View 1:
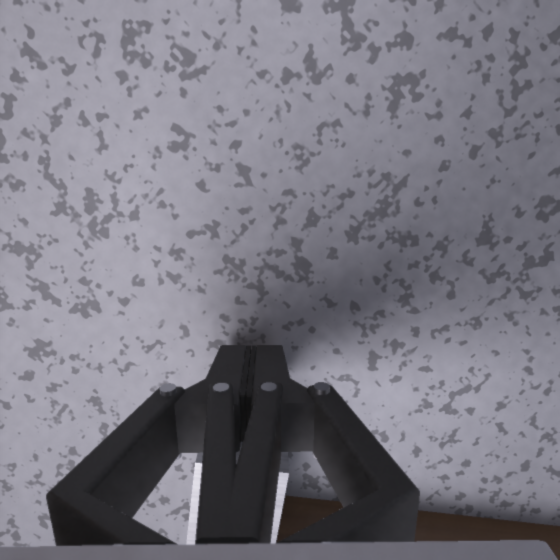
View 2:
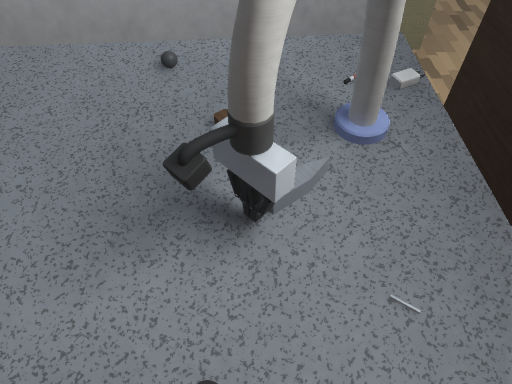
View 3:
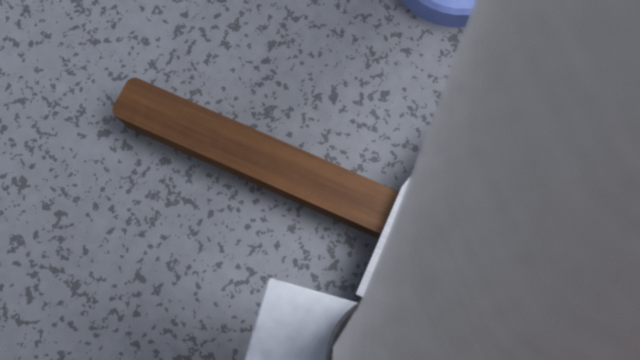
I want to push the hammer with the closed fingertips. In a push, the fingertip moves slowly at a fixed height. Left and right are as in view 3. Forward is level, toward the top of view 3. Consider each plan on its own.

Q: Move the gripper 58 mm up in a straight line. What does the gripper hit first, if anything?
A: Nothing

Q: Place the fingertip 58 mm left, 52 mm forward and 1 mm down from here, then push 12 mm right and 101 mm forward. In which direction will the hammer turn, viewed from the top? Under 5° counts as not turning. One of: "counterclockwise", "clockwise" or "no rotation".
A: clockwise

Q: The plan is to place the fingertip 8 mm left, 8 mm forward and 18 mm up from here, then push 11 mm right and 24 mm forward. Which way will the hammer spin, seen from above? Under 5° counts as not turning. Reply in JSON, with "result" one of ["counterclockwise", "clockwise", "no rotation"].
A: {"result": "no rotation"}

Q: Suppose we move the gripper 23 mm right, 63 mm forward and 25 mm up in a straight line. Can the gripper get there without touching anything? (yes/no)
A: no
